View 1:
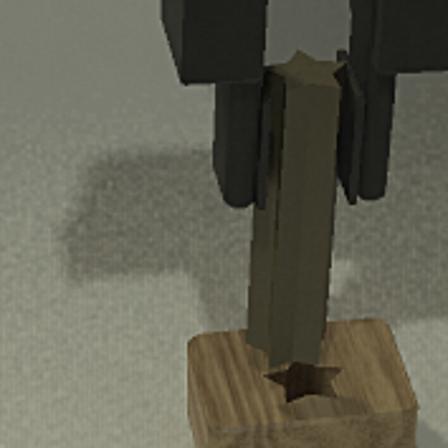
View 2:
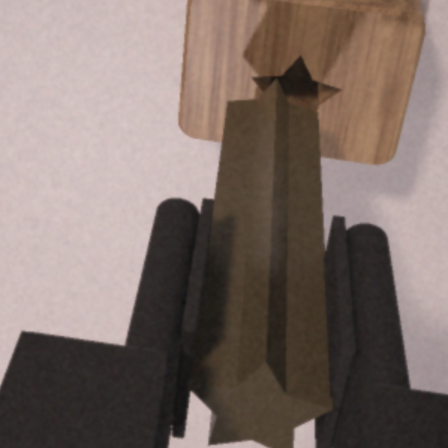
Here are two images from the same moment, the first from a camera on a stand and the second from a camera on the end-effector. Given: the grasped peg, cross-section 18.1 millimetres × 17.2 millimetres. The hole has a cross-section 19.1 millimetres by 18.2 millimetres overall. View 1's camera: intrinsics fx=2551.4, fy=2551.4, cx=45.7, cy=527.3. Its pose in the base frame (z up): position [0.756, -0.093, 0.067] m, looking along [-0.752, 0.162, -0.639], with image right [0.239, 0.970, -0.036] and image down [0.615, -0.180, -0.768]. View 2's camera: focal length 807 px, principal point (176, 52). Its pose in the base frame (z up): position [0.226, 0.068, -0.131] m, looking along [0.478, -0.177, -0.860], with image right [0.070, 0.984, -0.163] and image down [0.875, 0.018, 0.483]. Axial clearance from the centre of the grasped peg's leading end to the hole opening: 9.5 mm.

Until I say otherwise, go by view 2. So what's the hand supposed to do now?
Swing the grasped peg's back end 2° left, pivoting on its tip. Move the grasped peg 4 mm right. Then push it straight in.
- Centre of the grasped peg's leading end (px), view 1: (287, 347)
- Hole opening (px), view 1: (305, 379)
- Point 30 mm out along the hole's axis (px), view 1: (309, 268)
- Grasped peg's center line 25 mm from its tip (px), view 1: (294, 252)
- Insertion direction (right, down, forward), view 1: [0.04, 0.77, 0.64]
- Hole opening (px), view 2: (294, 95)
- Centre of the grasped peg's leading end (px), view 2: (270, 118)
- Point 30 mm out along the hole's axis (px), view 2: (287, 184)
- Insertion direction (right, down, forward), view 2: [0.16, -0.48, 0.86]
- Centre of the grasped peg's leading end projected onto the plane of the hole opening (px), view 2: (273, 93)
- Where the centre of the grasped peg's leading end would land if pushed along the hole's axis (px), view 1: (286, 382)

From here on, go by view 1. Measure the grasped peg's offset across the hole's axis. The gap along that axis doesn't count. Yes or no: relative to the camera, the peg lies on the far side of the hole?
No

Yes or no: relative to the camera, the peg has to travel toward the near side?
No
